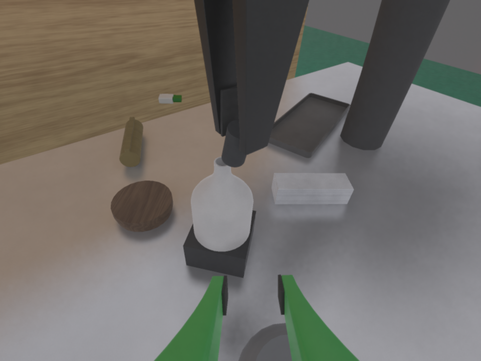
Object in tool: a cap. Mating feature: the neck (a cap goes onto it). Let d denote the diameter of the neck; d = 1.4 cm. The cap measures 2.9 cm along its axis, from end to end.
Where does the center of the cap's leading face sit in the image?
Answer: (233, 158)
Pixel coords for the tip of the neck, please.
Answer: (222, 161)
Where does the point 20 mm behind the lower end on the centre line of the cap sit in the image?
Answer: (238, 139)
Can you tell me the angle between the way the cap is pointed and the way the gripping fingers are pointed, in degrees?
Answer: 14°
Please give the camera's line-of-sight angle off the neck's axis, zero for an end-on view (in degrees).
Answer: 52°
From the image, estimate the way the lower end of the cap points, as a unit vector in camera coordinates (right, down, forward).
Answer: [-0.19, 0.58, 0.79]
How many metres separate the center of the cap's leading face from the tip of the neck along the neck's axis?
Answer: 0.0129 m
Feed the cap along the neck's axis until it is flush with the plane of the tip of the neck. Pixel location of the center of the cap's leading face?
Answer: (232, 171)
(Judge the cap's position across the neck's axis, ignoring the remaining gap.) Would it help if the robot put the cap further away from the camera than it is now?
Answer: Yes
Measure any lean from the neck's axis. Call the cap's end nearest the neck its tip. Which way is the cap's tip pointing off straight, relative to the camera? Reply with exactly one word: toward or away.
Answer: away
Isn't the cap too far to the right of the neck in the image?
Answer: Yes
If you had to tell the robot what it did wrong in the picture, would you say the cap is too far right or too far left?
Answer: I'd say it's too far right.
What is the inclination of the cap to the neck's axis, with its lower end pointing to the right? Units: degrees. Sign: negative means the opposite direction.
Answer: -8
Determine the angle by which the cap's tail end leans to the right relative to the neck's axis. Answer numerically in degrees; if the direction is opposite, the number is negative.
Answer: 8
